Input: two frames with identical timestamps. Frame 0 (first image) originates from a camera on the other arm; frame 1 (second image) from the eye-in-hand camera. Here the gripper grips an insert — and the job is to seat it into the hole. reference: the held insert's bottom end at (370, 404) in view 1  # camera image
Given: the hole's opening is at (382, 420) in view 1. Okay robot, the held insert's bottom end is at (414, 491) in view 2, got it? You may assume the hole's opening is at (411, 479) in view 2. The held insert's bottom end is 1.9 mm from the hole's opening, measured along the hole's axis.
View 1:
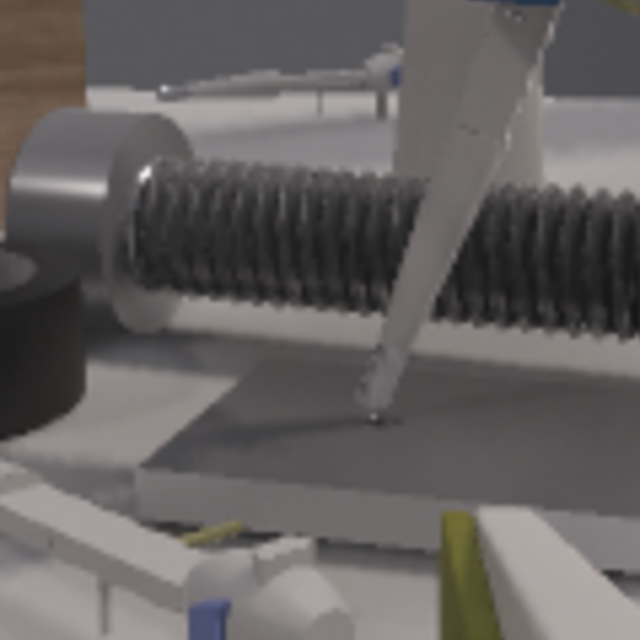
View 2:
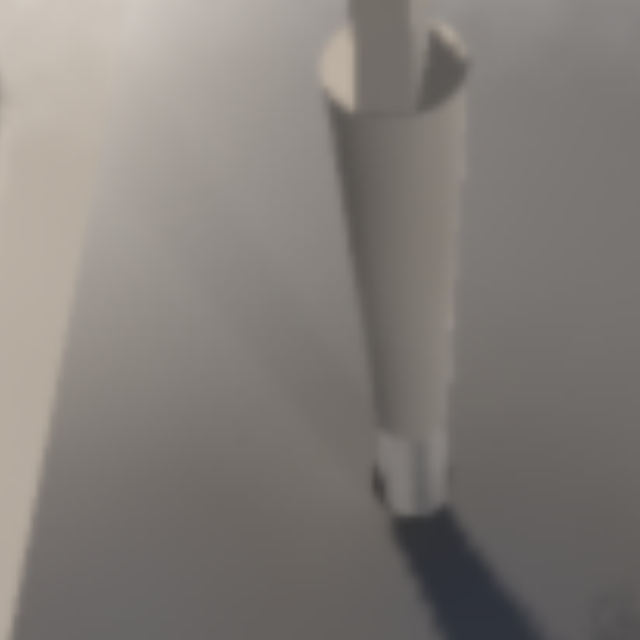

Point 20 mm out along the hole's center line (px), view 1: (384, 241)
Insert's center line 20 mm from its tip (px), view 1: (438, 234)
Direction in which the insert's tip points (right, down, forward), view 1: [-0.35, 0.89, 0.28]
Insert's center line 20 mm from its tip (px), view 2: (402, 239)
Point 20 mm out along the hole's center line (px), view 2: (436, 353)
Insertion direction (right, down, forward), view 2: [-0.01, 0.32, 0.95]
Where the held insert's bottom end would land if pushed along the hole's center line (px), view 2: (412, 501)
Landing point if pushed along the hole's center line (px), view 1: (370, 420)
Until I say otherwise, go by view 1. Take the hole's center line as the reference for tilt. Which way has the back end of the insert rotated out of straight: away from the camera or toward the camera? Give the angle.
Away from the camera, 3°
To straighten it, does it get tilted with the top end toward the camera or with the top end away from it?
Top toward
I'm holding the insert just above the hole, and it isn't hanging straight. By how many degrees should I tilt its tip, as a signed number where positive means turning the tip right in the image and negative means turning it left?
21°
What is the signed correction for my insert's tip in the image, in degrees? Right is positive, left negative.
21°
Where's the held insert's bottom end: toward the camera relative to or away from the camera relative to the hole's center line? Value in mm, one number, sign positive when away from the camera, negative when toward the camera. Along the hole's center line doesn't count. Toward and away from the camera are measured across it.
0.1
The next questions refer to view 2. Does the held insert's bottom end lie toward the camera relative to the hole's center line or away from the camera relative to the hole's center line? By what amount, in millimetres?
Toward, 1.2 mm
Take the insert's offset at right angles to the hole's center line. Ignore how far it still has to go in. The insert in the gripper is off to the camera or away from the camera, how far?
To the camera, 1.2 mm.
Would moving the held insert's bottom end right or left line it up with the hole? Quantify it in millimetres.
Left, 0.3 mm
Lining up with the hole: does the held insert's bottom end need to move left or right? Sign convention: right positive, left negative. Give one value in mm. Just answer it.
-0.3
